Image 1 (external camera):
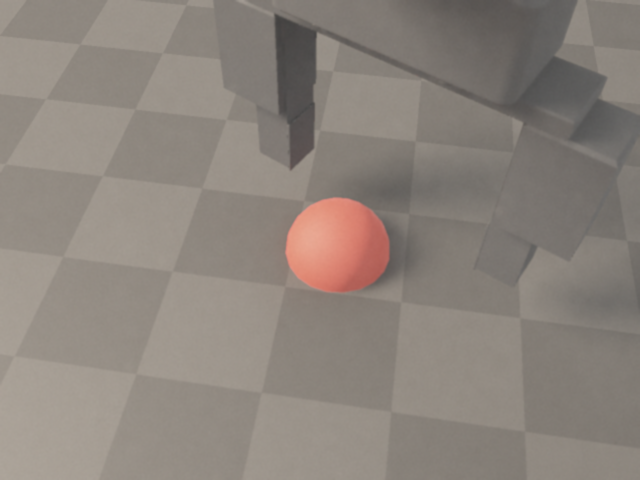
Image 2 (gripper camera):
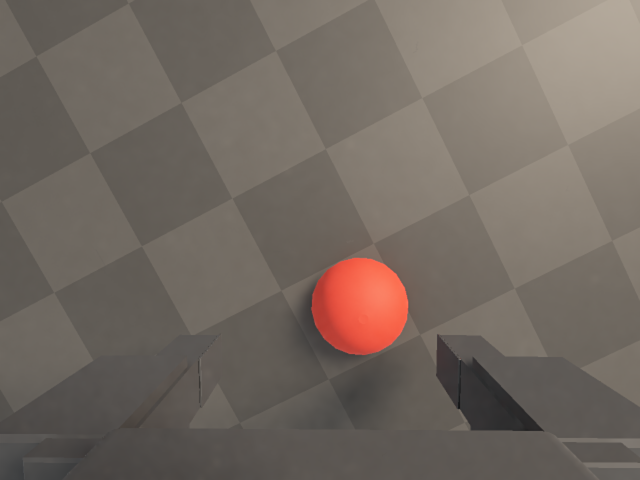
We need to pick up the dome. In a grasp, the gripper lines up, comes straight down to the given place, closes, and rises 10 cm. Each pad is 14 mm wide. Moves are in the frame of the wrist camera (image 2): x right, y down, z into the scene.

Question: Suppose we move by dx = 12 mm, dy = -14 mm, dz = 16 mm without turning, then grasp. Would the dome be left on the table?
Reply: No

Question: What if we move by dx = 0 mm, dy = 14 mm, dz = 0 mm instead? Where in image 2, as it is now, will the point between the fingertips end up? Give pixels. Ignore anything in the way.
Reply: [328, 396]

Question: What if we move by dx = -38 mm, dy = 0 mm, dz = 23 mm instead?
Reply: [231, 337]
